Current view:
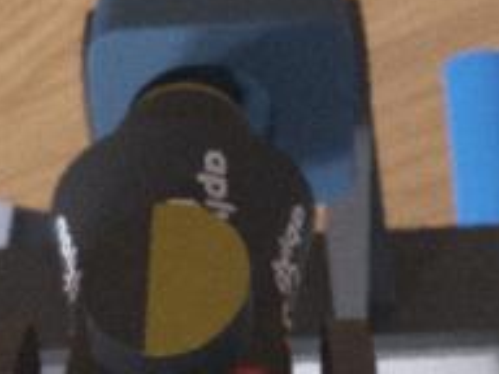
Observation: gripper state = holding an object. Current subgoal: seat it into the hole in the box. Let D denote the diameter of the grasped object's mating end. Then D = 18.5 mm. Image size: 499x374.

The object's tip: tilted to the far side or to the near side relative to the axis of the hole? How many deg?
0°
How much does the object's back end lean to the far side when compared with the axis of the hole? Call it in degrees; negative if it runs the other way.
0
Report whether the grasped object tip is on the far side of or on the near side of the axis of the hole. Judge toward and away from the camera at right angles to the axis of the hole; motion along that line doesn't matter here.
Near side
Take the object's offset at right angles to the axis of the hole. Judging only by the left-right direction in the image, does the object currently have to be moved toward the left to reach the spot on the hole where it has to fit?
No
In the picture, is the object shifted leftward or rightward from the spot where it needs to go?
It's shifted leftward.
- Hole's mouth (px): (202, 122)
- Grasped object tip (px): (185, 128)
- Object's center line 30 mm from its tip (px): (179, 371)
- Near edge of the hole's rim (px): (203, 63)
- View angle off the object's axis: 45°
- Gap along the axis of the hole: 2.3 mm
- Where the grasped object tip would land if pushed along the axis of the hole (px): (186, 113)
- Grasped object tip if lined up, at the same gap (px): (202, 136)
